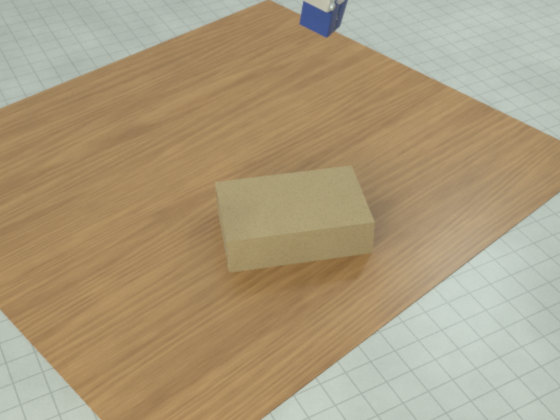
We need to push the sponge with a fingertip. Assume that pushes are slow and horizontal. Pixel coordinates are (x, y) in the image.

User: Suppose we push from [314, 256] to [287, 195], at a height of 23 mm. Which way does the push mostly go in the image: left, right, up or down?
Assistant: up

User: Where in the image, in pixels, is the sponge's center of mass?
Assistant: [292, 216]

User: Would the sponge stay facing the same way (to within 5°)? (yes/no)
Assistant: yes
